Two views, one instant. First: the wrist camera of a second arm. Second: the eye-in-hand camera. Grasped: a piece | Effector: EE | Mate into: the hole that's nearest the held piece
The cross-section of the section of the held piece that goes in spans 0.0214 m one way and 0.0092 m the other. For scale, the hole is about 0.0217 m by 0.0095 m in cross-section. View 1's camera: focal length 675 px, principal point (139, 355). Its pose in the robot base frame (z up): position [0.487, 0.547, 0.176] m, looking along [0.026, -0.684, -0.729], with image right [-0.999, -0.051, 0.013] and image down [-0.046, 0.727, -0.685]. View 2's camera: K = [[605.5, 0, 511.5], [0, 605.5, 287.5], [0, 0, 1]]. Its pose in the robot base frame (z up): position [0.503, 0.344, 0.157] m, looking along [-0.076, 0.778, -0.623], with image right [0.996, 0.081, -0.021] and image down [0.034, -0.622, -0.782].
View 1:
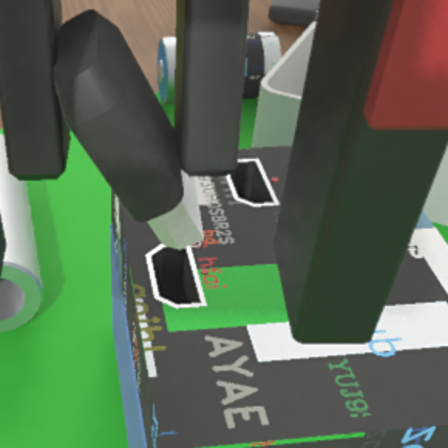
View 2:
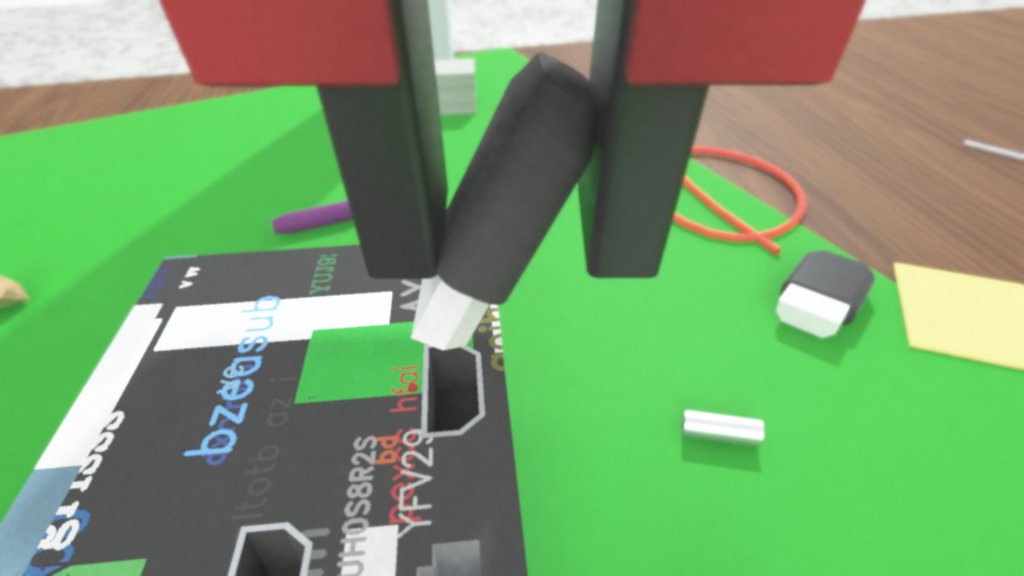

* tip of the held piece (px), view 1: (180, 214)
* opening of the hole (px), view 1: (173, 274)
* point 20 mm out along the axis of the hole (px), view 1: (178, 203)
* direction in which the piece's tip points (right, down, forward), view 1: [0.46, 0.52, 0.72]
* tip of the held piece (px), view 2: (442, 310)
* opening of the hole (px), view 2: (452, 385)
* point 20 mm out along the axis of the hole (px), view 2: (443, 304)
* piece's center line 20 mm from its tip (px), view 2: (493, 217)
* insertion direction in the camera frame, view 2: [0.02, 0.78, 0.62]
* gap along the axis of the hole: 17.9 mm
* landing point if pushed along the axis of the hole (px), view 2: (451, 381)
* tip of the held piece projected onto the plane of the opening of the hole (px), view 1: (175, 277)
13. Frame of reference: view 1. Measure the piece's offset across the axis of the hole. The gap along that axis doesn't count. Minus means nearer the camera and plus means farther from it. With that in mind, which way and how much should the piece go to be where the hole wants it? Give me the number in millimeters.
+0.9 mm
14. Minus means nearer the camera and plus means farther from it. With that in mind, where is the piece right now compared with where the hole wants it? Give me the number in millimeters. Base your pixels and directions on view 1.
-0.9 mm
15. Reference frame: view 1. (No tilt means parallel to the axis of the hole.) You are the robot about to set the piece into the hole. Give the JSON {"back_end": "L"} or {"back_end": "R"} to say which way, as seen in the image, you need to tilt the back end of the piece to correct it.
{"back_end": "R"}
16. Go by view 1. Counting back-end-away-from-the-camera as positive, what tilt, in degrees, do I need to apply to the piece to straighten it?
10 degrees
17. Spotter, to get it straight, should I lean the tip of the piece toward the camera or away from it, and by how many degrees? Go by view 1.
Toward the camera, 10°
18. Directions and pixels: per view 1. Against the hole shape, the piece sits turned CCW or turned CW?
CW
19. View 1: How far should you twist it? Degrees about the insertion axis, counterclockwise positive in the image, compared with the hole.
+5
